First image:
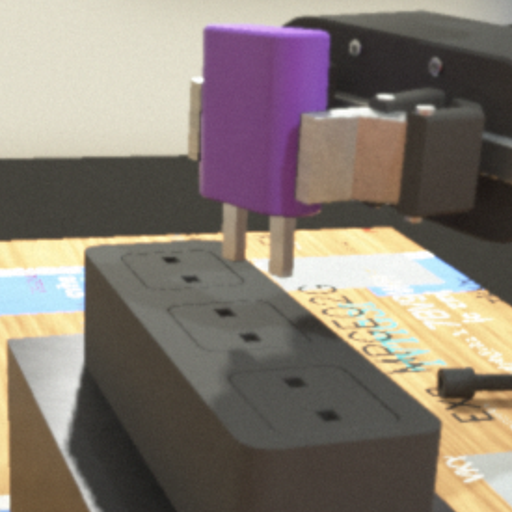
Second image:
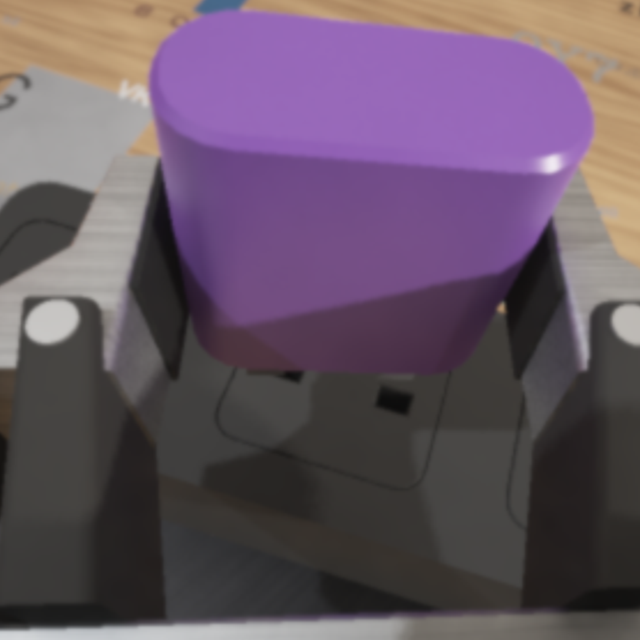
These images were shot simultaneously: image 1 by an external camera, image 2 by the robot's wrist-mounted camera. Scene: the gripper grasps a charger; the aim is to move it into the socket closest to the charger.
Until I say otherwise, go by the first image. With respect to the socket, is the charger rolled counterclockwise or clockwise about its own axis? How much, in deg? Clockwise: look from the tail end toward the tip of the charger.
Counterclockwise, 17°
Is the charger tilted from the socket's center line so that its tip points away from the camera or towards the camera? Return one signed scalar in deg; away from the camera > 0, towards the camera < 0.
-3
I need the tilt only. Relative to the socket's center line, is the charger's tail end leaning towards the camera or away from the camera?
Away
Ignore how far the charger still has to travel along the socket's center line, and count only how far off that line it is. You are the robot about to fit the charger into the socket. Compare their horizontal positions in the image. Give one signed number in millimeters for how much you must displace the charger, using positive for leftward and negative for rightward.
+4.9 mm
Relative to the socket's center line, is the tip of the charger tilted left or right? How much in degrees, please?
Right, 1°
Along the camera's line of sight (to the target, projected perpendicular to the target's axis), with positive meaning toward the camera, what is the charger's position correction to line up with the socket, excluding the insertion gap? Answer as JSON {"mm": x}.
{"mm": 1.0}
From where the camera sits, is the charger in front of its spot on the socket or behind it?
behind
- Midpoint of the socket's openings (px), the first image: (237, 324)
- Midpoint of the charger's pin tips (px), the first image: (256, 267)
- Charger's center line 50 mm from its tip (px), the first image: (262, 90)
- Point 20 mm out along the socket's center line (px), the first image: (240, 258)
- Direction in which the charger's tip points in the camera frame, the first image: [-0.02, 0.96, 0.30]
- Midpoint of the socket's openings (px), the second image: (339, 383)
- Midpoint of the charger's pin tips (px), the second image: (330, 367)
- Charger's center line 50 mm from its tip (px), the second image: (363, 188)
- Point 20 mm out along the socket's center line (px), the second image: (344, 336)
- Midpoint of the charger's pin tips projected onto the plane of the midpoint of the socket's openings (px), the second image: (328, 405)
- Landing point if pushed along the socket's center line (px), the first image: (253, 324)
